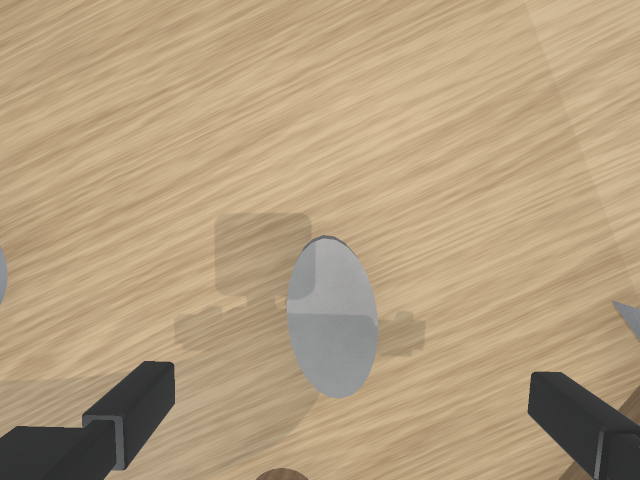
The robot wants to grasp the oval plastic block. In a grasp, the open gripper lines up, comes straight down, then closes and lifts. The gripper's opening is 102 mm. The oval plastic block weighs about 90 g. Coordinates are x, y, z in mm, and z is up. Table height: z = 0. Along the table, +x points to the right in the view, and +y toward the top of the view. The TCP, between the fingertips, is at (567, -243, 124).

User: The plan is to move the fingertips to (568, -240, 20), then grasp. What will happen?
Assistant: It's held firmly, and lifts cleanly.

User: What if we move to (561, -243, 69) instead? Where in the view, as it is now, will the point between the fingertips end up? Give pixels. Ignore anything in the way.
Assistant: (326, 323)

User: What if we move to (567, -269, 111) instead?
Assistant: (347, 440)

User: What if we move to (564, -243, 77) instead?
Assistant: (333, 328)

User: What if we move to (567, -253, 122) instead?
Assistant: (350, 414)
